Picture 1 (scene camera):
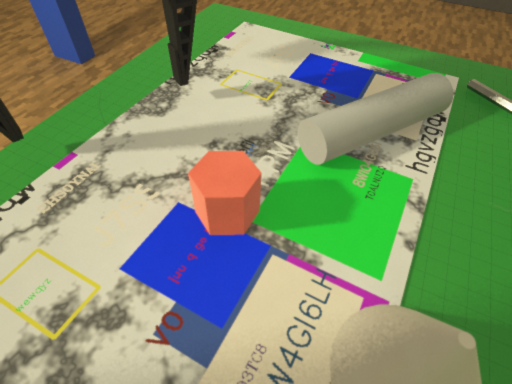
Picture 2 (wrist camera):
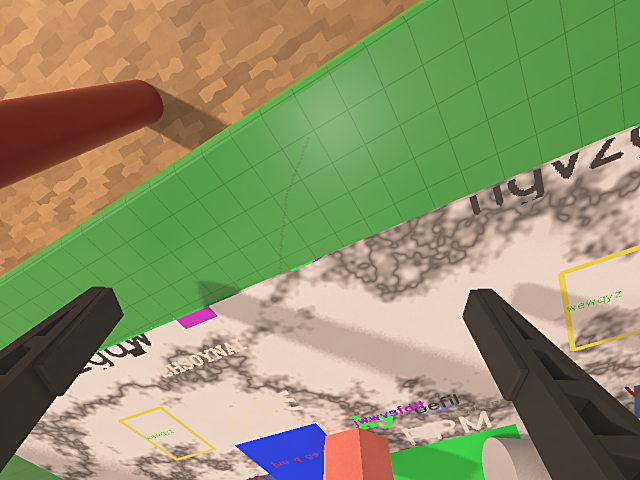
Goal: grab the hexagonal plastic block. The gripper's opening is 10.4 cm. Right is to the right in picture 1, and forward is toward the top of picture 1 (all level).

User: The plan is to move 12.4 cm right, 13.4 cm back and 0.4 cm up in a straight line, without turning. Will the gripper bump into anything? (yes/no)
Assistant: no
